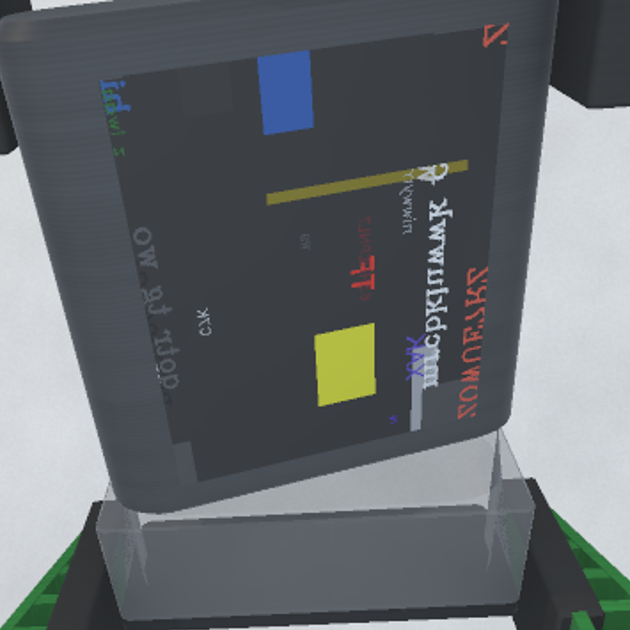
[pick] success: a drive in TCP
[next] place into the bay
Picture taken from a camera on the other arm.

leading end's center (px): (314, 444)
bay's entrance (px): (309, 468)
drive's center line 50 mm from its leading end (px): (288, 61)
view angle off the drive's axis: 54 deg

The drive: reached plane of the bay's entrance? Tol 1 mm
no
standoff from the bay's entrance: 11 mm
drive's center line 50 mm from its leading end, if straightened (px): (295, 61)
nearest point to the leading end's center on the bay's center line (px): (306, 413)
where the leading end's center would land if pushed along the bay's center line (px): (317, 500)

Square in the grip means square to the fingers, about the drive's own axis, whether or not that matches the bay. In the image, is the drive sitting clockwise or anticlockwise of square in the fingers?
anticlockwise

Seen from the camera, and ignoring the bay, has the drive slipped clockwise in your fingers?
No

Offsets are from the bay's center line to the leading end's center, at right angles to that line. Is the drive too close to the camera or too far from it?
Too close

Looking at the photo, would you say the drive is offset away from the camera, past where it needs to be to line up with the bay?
No

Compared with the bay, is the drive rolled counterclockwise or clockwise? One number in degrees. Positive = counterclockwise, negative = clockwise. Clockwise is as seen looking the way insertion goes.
16

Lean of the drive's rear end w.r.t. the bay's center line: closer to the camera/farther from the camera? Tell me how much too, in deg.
0 deg
